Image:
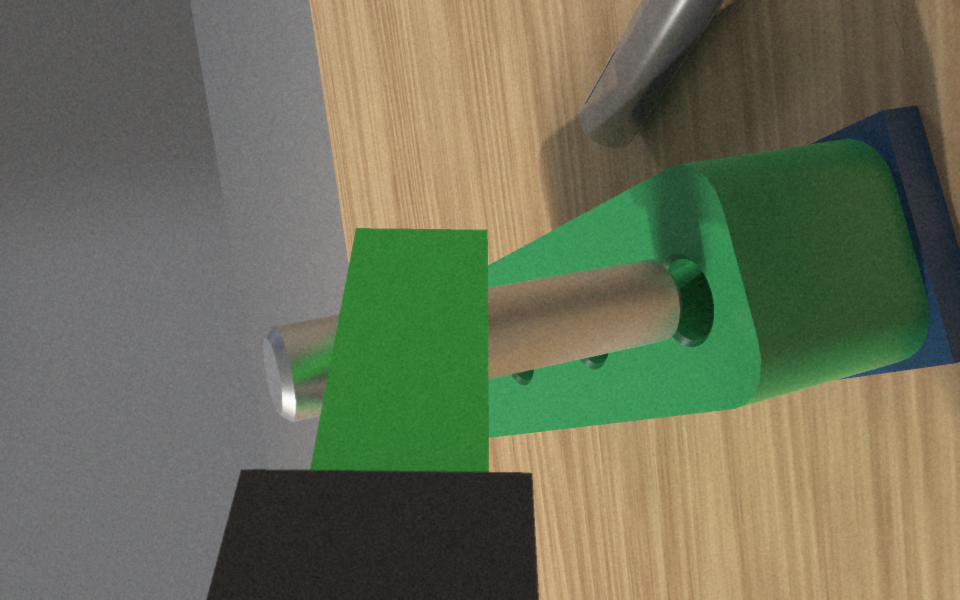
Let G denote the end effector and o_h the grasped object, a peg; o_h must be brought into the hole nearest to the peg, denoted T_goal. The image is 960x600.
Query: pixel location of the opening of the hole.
[683, 300]
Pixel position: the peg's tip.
[662, 298]
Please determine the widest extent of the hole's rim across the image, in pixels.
83 px
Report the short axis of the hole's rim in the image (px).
49 px
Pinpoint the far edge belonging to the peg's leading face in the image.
[645, 302]
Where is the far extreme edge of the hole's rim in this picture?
[660, 305]
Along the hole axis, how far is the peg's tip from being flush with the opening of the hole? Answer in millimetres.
4.6 mm
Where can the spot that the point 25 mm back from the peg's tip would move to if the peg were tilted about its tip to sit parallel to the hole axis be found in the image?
[529, 327]
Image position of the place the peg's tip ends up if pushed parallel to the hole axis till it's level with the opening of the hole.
[684, 293]
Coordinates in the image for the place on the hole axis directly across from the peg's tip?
[661, 305]
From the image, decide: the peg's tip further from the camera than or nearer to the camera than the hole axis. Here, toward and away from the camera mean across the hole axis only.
nearer
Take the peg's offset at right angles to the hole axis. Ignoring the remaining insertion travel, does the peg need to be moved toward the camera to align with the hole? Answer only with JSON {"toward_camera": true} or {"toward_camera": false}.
{"toward_camera": false}
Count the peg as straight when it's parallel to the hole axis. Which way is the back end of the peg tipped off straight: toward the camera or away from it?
The back end is tipped away from the camera.
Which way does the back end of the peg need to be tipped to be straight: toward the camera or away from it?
The back end needs to be tipped toward the camera.
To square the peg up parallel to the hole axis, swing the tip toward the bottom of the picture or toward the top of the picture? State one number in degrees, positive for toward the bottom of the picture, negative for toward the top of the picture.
-1
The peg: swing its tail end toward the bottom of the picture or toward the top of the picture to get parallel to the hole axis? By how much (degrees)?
down, 1°
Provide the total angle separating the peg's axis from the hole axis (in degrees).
2°
